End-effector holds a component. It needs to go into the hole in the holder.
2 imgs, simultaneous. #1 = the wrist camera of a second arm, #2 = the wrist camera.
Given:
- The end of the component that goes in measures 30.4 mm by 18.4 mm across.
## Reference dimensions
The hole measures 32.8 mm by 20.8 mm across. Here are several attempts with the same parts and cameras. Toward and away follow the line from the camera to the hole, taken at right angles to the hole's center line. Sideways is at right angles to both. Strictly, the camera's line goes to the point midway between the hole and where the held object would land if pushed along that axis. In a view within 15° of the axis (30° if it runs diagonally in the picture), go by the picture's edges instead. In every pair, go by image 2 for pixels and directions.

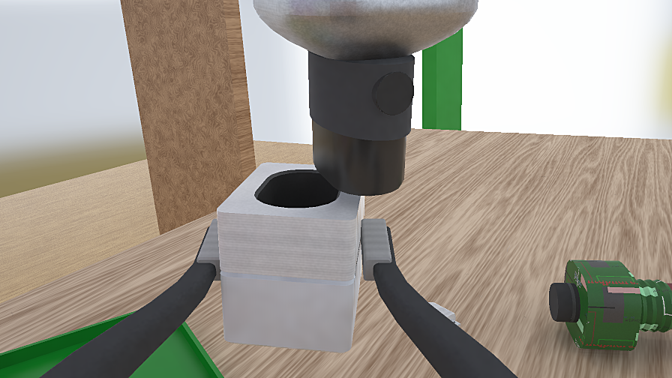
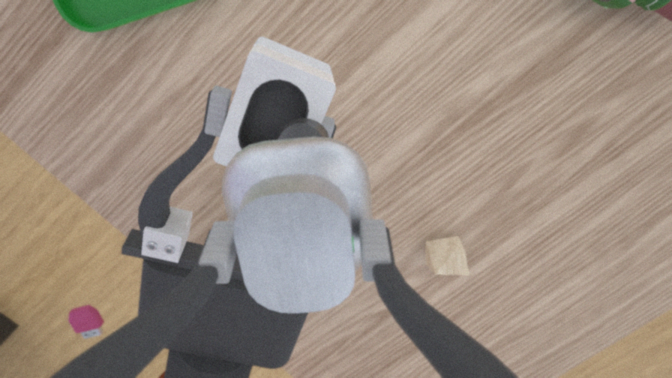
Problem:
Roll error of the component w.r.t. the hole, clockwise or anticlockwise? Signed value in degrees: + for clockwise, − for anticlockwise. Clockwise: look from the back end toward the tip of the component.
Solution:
-29

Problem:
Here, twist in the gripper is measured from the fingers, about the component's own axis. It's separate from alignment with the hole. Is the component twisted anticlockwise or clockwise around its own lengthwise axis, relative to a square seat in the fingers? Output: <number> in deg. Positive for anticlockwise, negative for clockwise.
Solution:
5

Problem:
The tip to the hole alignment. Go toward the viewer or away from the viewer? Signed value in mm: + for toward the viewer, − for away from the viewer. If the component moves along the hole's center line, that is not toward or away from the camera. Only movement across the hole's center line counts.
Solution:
8.9

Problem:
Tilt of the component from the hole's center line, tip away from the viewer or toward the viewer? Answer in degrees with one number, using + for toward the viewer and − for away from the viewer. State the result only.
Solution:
5
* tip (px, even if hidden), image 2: (306, 154)

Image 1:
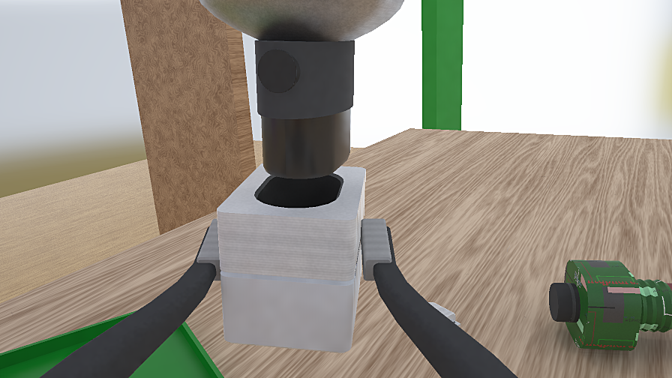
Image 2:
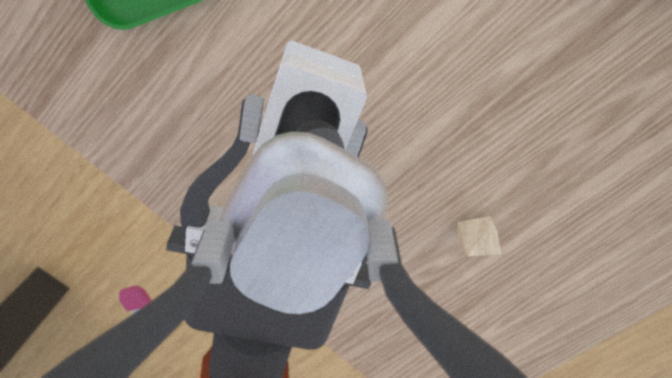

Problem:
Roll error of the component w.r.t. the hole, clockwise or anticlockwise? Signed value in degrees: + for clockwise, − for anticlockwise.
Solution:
11

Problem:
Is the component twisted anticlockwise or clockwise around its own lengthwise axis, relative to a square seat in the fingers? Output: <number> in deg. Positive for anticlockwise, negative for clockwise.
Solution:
-31

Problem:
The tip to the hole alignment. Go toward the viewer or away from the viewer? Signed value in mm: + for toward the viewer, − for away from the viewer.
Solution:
5.1

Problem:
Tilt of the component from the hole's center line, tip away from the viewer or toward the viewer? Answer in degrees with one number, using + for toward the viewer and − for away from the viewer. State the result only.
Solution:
0
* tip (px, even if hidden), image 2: (308, 154)

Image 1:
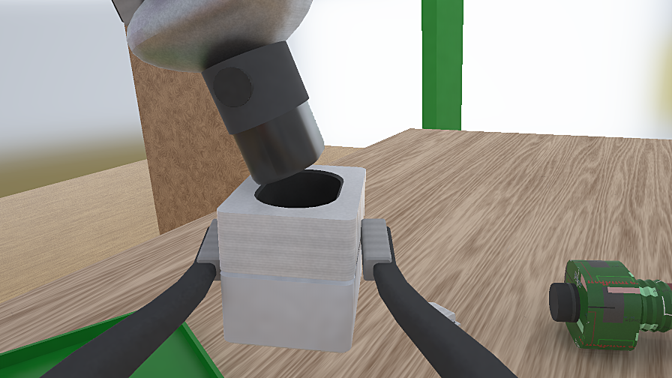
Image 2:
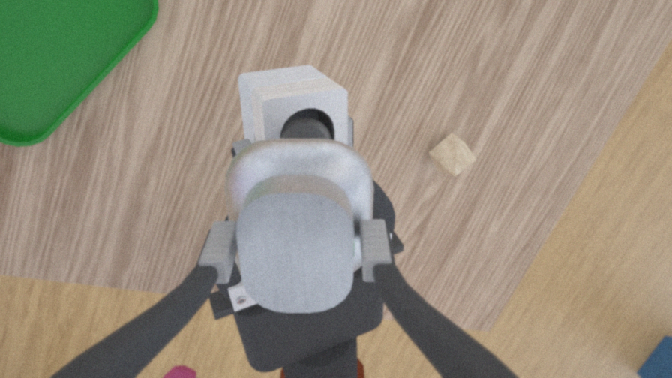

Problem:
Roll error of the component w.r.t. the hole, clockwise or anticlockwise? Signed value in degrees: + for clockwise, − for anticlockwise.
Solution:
1

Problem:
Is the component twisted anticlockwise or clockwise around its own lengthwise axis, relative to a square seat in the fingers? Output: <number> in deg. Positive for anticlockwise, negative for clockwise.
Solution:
-1

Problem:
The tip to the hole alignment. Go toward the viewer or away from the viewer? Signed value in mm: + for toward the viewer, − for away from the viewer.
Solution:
-2.6
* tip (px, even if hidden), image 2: (307, 154)

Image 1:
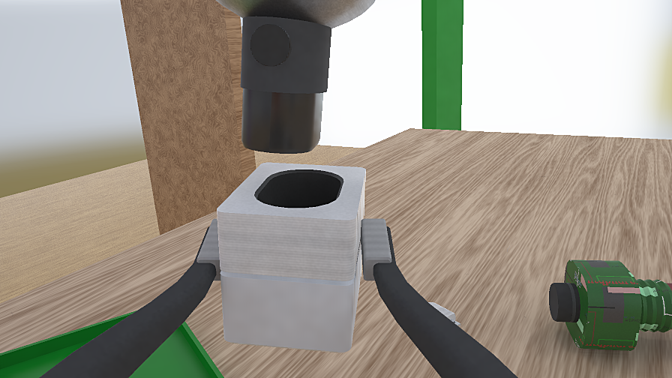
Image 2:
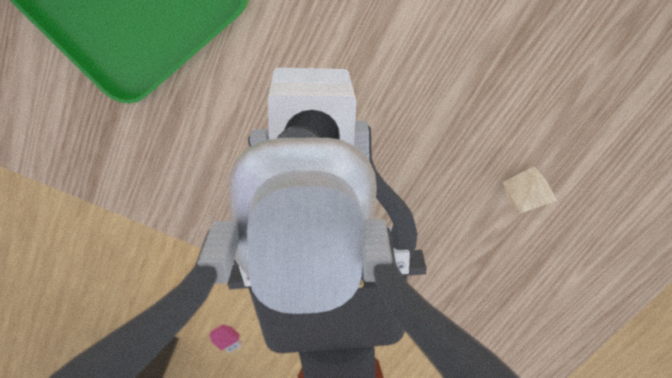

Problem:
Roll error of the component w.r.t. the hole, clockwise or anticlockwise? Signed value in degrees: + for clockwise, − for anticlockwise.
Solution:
0

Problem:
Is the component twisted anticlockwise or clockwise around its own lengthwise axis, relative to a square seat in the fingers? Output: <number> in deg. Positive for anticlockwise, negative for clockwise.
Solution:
-3

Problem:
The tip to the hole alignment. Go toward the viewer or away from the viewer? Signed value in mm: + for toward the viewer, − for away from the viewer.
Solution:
-0.2

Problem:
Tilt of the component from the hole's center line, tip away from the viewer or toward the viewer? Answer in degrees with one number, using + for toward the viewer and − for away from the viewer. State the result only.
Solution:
-4
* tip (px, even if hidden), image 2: (298, 163)

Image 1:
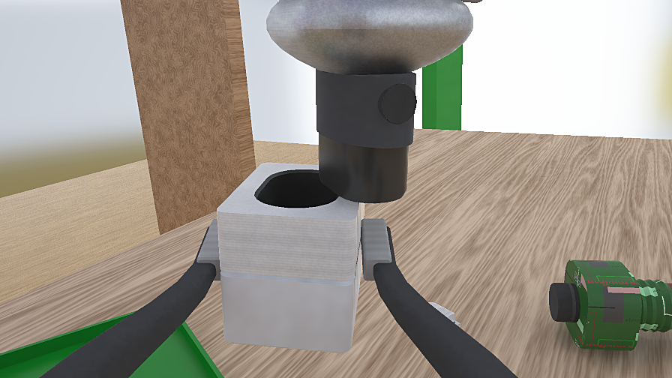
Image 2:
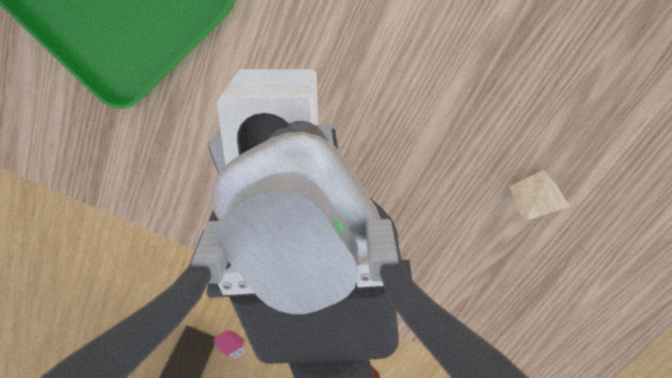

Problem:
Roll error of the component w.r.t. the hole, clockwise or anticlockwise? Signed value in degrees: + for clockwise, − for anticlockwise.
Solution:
-30

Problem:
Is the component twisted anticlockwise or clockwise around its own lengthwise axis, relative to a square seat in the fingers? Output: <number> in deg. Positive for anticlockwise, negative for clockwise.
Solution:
30

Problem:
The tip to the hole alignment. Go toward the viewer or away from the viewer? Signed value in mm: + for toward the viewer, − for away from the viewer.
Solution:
-5.1

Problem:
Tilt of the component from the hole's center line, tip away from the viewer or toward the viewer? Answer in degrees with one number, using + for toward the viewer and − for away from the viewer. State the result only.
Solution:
0
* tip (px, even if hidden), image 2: (310, 155)
